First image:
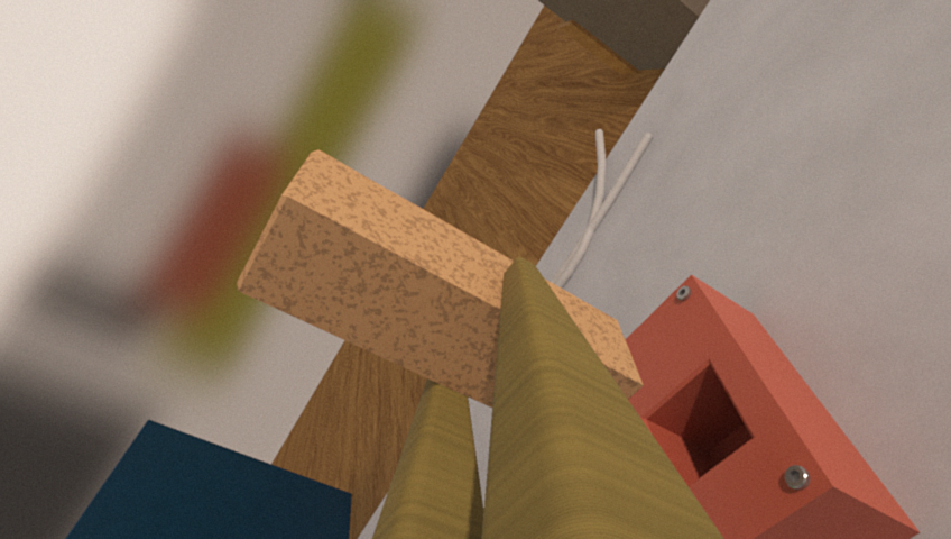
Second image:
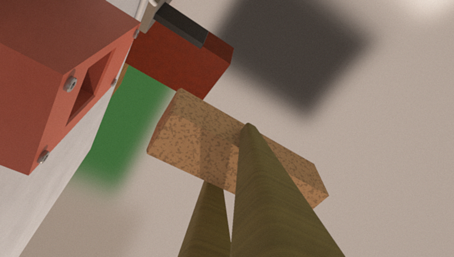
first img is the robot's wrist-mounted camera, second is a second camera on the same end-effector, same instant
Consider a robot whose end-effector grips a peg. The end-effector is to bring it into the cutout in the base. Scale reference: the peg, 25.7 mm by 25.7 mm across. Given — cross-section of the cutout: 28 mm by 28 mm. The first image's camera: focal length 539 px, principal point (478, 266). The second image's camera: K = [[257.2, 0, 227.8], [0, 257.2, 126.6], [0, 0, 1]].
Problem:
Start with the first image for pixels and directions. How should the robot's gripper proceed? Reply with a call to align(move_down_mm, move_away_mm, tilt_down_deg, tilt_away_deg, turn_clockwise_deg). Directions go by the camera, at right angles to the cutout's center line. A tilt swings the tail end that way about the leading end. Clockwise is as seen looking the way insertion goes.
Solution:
align(-0.8, -0.8, 0, 0, 0)

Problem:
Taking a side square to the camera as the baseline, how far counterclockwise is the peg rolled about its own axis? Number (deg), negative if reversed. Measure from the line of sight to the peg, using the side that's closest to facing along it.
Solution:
-32
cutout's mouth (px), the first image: (690, 426)
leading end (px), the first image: (600, 382)
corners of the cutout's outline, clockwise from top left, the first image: (644, 418), (707, 362), (750, 436), (672, 495)
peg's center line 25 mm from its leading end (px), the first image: (526, 344)
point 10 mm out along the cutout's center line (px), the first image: (665, 413)
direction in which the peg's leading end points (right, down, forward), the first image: [0.83, 0.46, 0.31]
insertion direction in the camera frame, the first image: [0.83, 0.46, 0.31]
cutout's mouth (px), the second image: (92, 84)
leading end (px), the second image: (162, 118)
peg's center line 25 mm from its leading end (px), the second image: (207, 141)
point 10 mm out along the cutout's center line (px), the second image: (114, 96)
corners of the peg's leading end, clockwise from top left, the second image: (177, 89), (169, 111), (146, 149), (157, 123)
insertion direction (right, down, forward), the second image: [-0.83, -0.46, -0.31]
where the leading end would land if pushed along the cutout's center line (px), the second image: (93, 82)
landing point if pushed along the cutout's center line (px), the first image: (687, 427)
